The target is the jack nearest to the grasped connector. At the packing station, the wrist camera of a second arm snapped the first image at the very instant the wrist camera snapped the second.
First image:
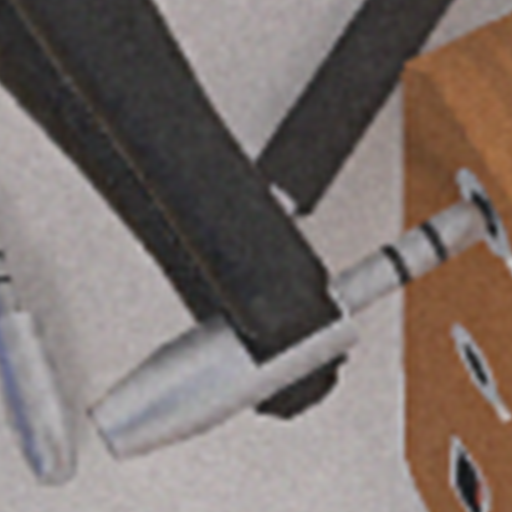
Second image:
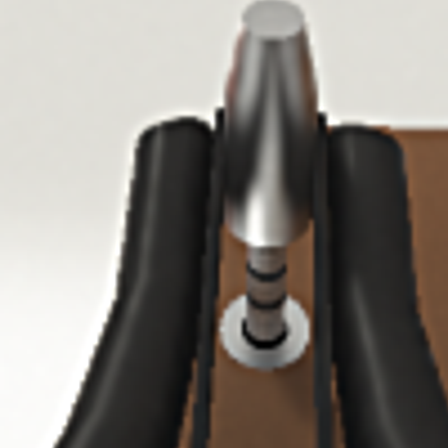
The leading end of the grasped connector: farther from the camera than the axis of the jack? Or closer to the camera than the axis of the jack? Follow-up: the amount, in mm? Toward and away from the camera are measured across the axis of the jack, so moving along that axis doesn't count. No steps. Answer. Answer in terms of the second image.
closer, 0.1 mm
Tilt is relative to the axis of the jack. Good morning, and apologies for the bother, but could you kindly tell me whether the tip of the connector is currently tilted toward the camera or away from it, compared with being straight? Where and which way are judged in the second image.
Toward
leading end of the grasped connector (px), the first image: [481, 214]
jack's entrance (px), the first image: [484, 213]
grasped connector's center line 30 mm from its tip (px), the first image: [154, 406]
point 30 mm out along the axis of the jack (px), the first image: [146, 385]
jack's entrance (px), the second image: [264, 329]
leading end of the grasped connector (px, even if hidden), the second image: [265, 328]
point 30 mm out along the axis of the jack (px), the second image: [266, 80]
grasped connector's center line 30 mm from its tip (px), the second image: [272, 63]
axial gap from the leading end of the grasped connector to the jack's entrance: 0.2 mm
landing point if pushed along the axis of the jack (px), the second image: [265, 330]
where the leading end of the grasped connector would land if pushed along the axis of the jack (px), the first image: [483, 213]
